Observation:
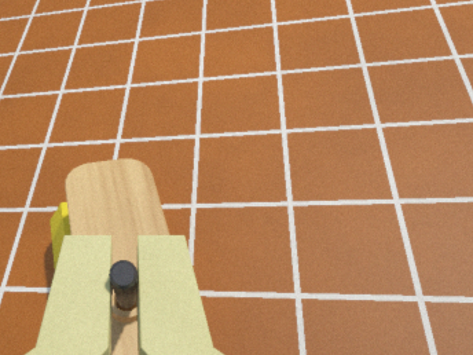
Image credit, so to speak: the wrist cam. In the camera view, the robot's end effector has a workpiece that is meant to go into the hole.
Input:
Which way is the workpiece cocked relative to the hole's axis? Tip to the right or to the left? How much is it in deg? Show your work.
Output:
Tip at (126, 298)
30 mm back along its center line: (124, 283)
If it were straight, that would be at (126, 223)
The difference has a component of 2.0 px to the left
At about 5.38 px/mm, that's 2.0 / 5.38 = 0.4 mm
Its tail end leans asin(0.4 / 30) = 1° that way, so its tip points to the right
Final answer: 1 degree right
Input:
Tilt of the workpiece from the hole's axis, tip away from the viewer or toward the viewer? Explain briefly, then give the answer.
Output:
If it were straight, the workpiece would be seen about 27° from end-on
It's seen about 5° from end-on
Its tail end leans 27 - 5 = 22° toward the viewer, so its tip points away from the viewer
Final answer: Away
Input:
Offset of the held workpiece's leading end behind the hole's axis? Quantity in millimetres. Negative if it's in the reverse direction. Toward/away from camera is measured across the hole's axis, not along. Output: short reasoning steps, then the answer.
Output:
Tip at (126, 298), hole at (126, 298)
Gap along the axis ≈ 3.3 mm
Pushed straight in, it lands at (126, 304)
Its miss has a component of 5.9 px toward the viewer
Scale that way ≈ 3.9 px/mm
Offset = 5.9 / 3.9 = 1.5 mm
Final answer: -1.5
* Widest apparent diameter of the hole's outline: 25 px
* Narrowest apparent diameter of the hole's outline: 23 px
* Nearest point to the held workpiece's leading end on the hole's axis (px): (126, 292)
